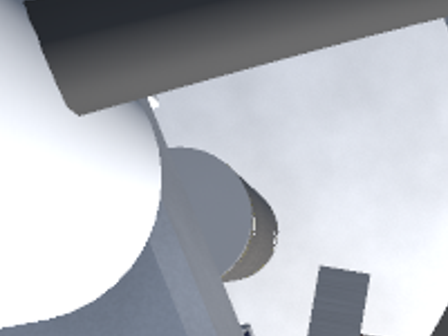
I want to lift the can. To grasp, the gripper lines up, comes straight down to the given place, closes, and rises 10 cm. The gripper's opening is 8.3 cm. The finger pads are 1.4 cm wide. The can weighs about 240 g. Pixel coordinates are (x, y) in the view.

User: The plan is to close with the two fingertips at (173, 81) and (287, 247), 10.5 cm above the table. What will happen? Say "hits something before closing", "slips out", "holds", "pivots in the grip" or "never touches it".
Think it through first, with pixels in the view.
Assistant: Way in: clear.
The fingers overlap it by 2.9 cm from their tips.
They meet a corner or a slope.
That's too steep for friction to hold.
Answer: slips out
